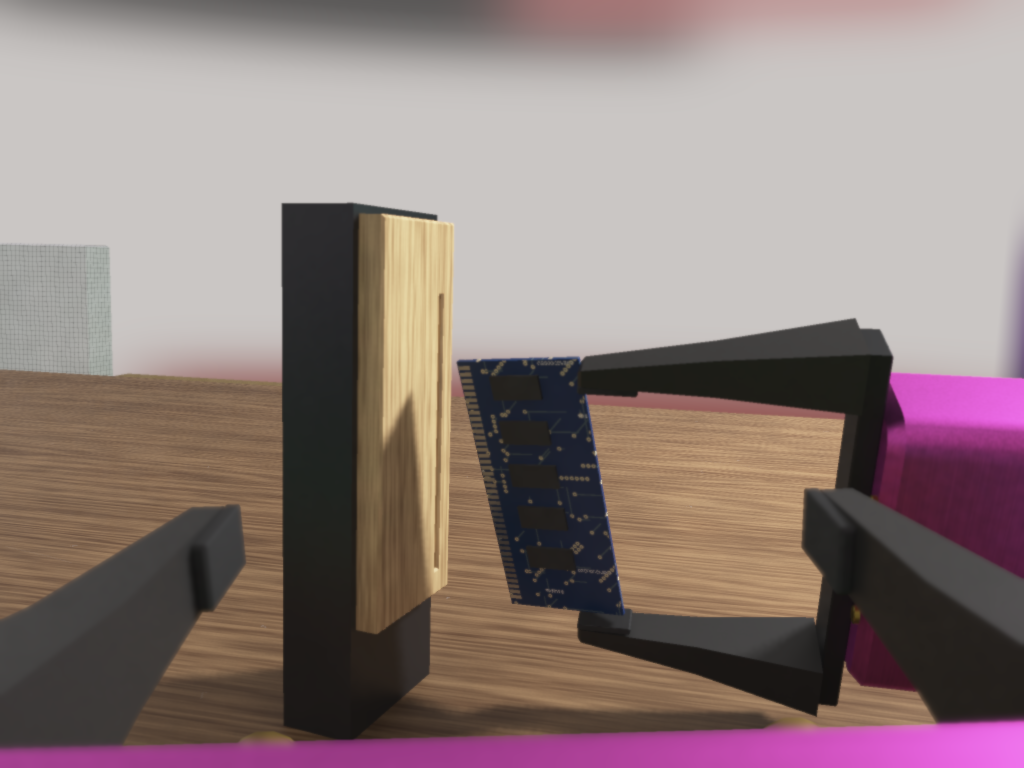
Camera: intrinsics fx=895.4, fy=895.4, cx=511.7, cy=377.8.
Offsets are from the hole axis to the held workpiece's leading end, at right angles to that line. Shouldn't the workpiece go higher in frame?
Yes
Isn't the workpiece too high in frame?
No
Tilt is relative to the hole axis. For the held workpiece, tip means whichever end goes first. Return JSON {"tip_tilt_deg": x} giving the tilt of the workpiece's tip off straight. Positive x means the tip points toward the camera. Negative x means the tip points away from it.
{"tip_tilt_deg": -5}
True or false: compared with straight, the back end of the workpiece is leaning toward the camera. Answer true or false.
true
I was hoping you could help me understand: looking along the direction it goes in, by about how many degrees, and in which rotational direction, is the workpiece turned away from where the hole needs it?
18° counterclockwise
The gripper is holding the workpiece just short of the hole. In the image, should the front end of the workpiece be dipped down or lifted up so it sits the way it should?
up
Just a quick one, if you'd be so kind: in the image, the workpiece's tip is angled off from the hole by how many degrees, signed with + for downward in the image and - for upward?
+4°
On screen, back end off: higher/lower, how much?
Higher, 4°
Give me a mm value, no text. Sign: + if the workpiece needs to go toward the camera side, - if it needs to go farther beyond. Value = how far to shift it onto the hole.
7.1
